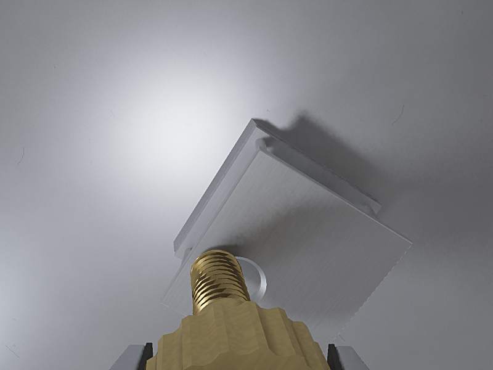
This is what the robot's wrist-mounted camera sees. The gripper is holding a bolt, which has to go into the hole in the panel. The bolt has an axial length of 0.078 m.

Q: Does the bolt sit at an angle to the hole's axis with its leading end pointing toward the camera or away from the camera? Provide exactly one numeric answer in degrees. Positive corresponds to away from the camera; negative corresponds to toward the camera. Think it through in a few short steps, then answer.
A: If it were straight, the bolt would be seen about 29° from end-on
It's seen about 29° from end-on
Its back end leans 29 - 29 = 0°
=> 0
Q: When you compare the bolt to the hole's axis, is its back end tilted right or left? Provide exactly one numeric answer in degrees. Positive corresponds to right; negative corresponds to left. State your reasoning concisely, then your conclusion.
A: Leading end at (215, 271)
50 mm back along its center line: (230, 356)
If it were straight, that would be at (205, 358)
The difference has a component of 25.1 px right
At about 3.54 px/mm, that's 25.1 / 3.54 = 7.1 mm
Its back end leans asin(7.1 / 50) = 8° that way, so its leading end points left
=> 8
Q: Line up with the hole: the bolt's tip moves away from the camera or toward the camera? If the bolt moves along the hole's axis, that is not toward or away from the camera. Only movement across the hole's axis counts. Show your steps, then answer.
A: Leading end at (215, 271), hole at (235, 284)
Gap along the axis ≈ 2.7 mm
Pushed straight in, it lands at (216, 268)
Its miss has a component of 14.9 px toward the camera
Scale that way ≈ 2.24 px/mm
Offset = 14.9 / 2.24 = 6.7 mm
=> away
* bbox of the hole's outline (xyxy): [209, 261, 261, 306]
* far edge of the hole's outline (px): (233, 306)
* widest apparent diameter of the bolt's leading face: 47 px
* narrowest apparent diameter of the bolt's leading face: 41 px
